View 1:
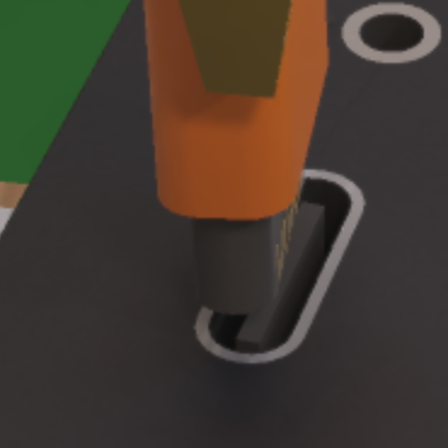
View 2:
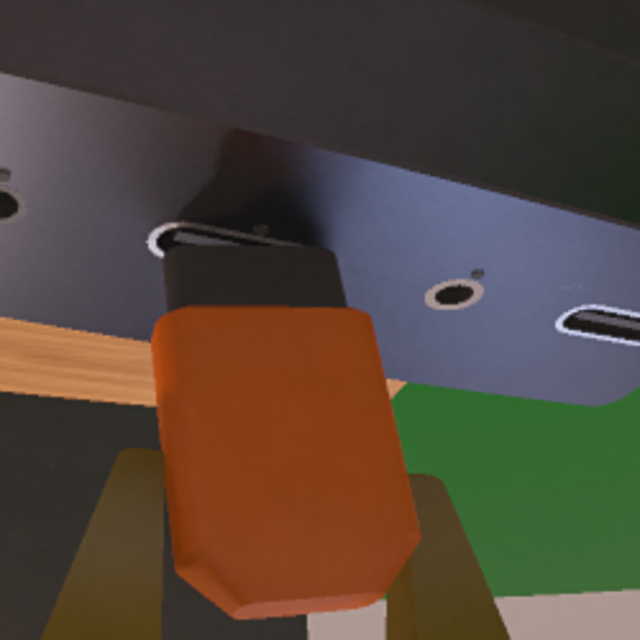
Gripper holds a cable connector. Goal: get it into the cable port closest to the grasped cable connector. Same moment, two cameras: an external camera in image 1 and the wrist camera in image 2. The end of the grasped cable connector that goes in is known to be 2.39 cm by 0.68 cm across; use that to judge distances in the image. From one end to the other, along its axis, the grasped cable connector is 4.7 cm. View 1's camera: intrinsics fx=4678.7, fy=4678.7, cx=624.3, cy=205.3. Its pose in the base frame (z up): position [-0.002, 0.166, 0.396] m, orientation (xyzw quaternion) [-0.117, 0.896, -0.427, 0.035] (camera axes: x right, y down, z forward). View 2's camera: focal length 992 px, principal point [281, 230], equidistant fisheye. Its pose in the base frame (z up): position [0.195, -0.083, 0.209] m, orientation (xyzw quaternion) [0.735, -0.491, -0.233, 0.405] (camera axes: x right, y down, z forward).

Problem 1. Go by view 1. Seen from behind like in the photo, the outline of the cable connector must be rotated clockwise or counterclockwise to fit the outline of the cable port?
clockwise
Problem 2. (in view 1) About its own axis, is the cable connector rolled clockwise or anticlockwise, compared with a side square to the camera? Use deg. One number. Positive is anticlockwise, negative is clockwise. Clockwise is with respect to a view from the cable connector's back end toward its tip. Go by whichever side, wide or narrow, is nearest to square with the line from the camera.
-10
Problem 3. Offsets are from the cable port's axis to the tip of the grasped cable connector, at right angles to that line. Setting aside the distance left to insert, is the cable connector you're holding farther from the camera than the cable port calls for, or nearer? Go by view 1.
Farther
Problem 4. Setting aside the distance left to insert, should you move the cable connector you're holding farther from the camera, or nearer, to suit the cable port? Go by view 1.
Nearer
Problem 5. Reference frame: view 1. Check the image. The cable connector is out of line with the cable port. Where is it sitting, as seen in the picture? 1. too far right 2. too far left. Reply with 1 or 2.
2
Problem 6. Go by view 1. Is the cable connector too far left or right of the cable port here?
left
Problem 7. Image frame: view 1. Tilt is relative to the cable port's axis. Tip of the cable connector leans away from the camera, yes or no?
No
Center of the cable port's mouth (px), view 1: [281, 264]
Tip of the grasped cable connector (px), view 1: [251, 236]
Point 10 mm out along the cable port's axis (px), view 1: [280, 174]
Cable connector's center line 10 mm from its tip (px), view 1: [245, 138]
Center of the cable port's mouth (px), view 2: [242, 253]
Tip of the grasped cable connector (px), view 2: [250, 259]
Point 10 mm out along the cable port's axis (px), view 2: [244, 317]
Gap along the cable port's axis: 2.5 mm
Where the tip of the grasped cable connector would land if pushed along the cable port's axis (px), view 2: [249, 243]
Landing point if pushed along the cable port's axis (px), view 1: [251, 258]
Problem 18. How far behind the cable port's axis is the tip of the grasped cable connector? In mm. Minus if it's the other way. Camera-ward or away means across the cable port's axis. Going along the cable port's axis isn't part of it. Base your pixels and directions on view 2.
-2.4
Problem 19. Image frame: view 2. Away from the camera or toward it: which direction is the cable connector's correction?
Away from the camera.
